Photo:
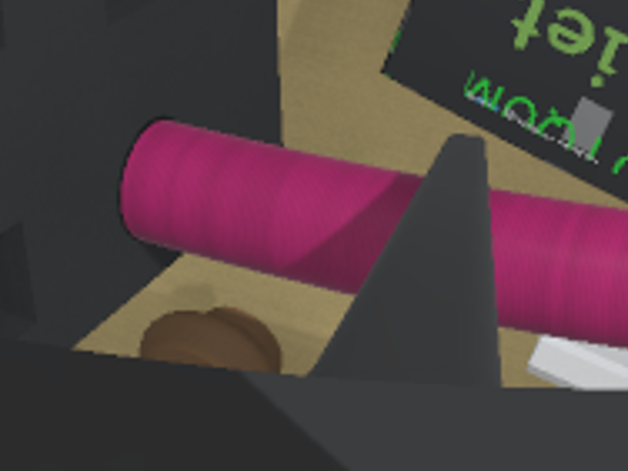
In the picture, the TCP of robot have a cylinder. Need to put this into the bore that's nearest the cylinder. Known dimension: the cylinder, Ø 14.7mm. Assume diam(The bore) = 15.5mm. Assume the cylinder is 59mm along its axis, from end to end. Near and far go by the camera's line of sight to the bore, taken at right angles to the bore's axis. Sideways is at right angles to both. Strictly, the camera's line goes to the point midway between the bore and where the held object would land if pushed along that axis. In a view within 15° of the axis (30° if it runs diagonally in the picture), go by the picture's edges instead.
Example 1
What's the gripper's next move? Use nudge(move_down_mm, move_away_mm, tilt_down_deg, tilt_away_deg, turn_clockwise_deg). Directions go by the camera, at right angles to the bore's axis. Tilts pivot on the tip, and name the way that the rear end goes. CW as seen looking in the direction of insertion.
nudge(-0.1, -0.1, 0, 0, 0)
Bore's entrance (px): (155, 179)
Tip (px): (156, 180)
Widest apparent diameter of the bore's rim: 129 px
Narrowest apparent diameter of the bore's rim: 68 px
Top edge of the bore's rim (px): (170, 116)
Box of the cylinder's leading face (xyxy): [121, 120, 189, 240]
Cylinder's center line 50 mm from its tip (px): (578, 271)
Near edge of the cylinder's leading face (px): (124, 171)

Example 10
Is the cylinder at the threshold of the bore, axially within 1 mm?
Yes
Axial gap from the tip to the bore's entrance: 0 mm
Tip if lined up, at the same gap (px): (156, 179)
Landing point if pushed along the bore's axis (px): (155, 180)
